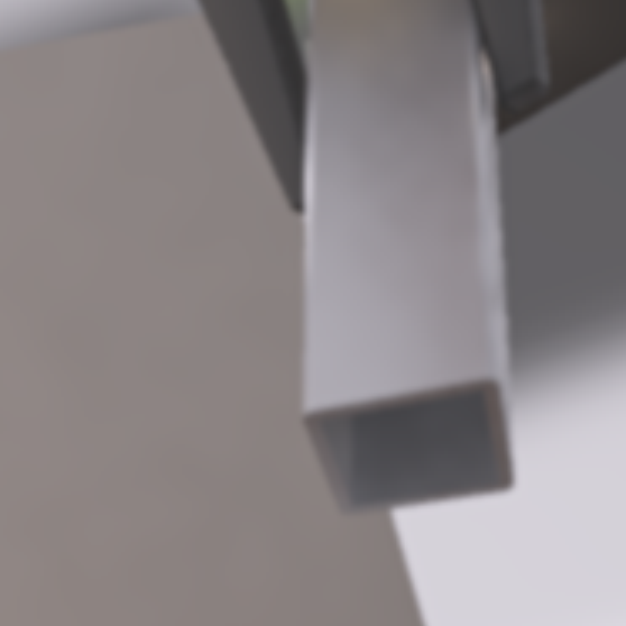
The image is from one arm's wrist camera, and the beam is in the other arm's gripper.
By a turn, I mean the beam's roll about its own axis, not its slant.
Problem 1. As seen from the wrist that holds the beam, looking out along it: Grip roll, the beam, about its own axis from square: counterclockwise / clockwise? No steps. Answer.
Counterclockwise

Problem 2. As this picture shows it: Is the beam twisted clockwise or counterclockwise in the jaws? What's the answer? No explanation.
Clockwise

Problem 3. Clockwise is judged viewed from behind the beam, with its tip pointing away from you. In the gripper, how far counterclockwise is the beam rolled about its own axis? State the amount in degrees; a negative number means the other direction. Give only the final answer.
18
